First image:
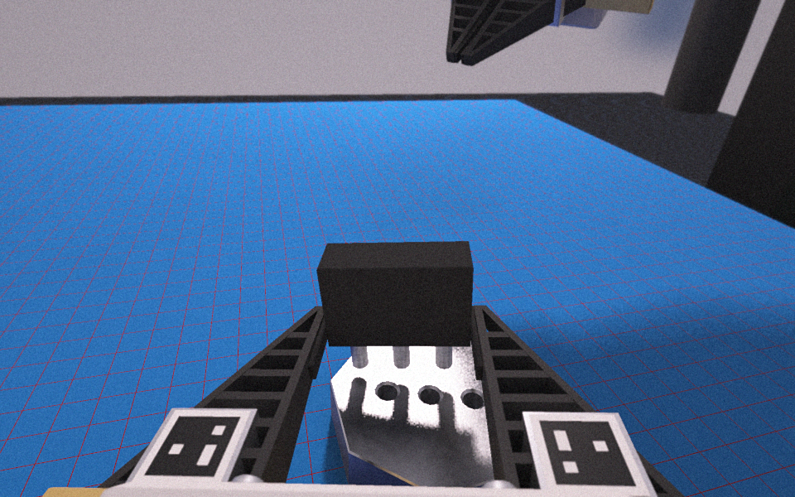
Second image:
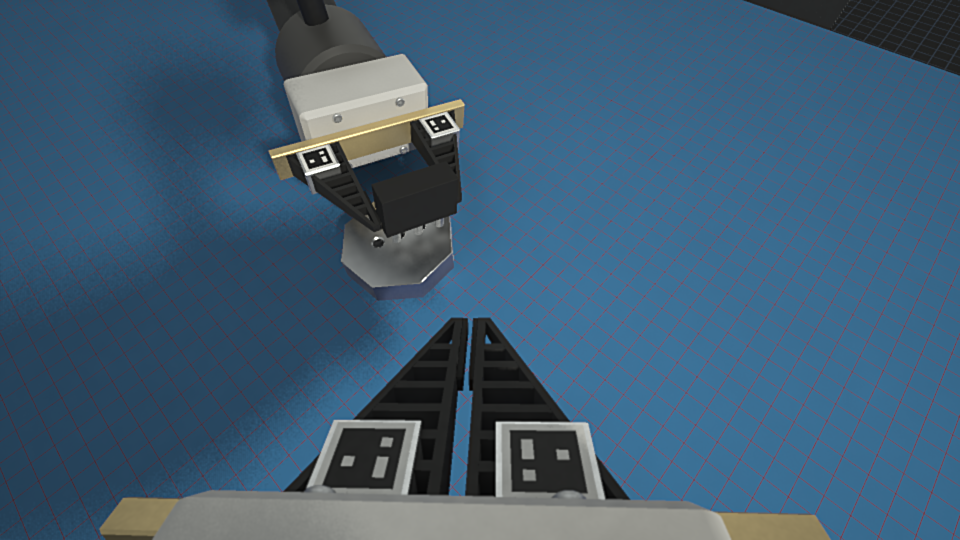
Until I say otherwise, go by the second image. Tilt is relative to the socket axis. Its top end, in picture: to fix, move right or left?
left

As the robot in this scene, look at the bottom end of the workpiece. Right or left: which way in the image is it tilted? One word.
left

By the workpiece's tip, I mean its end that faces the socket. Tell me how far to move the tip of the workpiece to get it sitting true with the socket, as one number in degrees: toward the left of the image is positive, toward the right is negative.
-6°

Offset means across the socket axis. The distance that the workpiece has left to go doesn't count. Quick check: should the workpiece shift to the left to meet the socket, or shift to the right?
It should shift to the left.

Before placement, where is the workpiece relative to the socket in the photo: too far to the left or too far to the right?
It's too far to the right.

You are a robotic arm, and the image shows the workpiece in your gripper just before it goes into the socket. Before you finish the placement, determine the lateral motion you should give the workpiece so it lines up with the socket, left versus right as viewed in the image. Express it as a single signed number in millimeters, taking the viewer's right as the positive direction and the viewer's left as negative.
-9.7 mm

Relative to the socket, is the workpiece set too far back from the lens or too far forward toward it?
Too far forward toward the lens, 4.8 mm.
